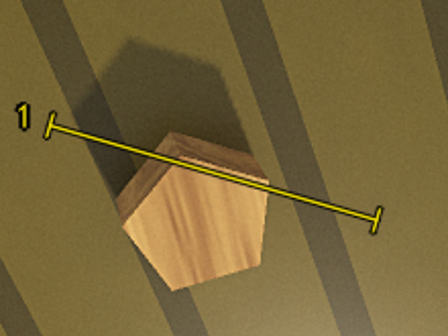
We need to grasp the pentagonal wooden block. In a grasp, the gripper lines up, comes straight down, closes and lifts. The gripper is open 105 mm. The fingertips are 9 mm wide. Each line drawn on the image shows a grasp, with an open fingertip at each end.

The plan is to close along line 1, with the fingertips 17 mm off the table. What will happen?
It's held firmly, and lifts cleanly.
